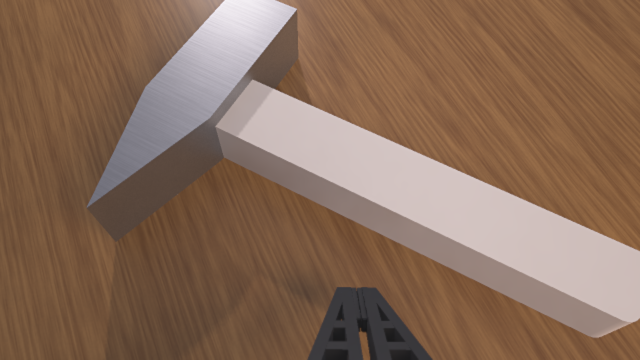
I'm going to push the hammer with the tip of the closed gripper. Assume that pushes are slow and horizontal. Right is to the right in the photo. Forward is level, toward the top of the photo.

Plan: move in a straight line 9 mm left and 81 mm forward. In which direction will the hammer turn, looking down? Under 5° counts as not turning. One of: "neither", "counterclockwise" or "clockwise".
counterclockwise

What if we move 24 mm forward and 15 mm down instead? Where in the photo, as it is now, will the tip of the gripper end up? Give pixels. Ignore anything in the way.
(350, 239)

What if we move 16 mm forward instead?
(354, 246)

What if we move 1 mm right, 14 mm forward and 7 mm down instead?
(355, 259)
